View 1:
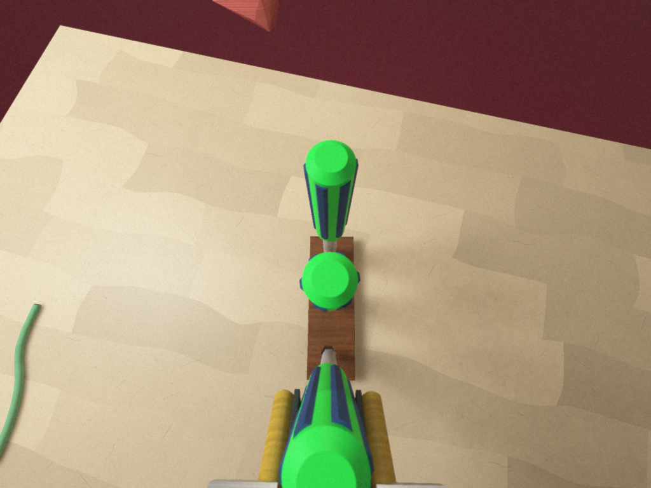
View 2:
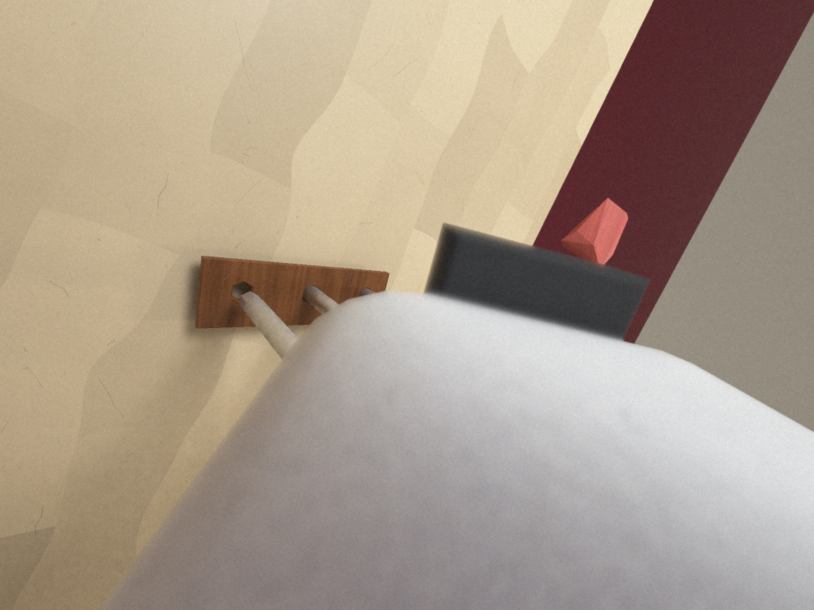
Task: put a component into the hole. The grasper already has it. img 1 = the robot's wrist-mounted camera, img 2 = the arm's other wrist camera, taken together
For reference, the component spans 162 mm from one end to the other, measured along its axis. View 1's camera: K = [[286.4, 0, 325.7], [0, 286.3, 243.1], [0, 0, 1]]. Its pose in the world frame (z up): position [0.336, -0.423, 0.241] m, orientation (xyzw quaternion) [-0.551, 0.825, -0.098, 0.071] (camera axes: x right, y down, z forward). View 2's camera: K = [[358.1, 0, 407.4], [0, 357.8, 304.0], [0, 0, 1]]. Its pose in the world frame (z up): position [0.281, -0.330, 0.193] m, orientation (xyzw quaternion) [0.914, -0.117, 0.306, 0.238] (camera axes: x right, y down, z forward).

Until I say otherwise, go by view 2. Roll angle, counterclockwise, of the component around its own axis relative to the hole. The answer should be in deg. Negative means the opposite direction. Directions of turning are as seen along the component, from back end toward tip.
0

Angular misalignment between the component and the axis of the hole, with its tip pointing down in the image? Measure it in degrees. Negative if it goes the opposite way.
0

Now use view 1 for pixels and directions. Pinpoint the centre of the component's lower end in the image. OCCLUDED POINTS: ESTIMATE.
x=328, y=355

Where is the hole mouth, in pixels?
x=328, y=353

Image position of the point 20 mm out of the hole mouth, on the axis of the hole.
x=328, y=356

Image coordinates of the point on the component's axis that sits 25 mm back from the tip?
x=328, y=360

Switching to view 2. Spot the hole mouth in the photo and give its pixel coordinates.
x=242, y=292

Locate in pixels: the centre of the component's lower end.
x=248, y=299

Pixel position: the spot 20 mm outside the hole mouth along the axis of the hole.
x=254, y=306

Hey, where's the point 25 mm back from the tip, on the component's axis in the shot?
x=265, y=319

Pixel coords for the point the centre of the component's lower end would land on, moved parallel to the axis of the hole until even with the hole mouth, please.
x=242, y=292

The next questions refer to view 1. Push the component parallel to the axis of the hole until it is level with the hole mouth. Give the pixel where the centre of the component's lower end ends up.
x=328, y=353

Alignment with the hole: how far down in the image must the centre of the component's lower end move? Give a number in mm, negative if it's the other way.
0.0
